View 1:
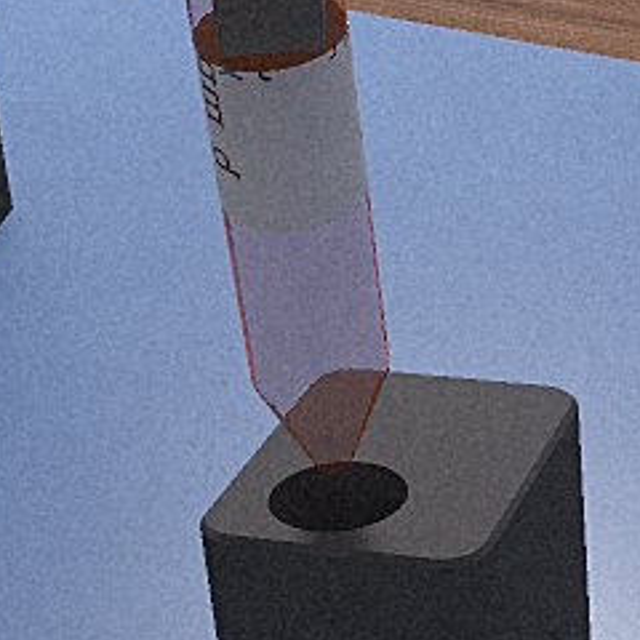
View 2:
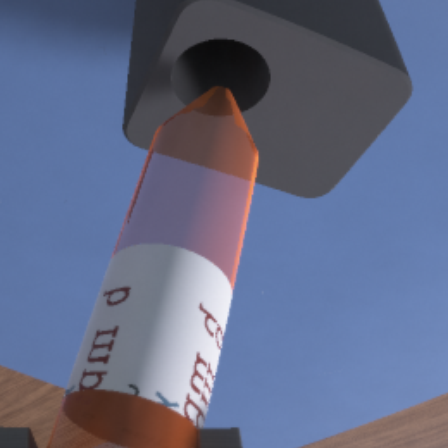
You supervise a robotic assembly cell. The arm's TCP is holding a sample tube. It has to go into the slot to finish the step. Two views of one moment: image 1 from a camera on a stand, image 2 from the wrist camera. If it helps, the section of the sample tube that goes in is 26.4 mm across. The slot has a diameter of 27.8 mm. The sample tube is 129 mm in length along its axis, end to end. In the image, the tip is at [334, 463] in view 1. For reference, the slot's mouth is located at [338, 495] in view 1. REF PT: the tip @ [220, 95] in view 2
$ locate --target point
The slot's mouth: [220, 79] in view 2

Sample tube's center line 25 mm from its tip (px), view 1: [319, 362]
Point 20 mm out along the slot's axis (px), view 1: [327, 405]
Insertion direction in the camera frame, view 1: [0.09, 0.85, 0.51]
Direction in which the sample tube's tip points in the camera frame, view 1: [0.09, 0.73, 0.67]
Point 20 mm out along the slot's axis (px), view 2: [223, 126]
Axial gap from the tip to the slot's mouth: 7.5 mm
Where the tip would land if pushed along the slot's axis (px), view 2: [219, 79]
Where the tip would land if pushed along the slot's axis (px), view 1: [337, 496]
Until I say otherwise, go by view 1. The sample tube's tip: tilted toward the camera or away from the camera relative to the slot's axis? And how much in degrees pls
11° away
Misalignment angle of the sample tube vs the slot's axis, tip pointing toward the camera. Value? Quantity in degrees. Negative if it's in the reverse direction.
-11
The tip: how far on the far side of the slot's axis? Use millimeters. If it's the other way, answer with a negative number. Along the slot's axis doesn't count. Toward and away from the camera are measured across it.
-0.3
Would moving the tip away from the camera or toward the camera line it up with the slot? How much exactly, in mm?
0.3 mm away
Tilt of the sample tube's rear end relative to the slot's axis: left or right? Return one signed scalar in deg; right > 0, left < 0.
-1
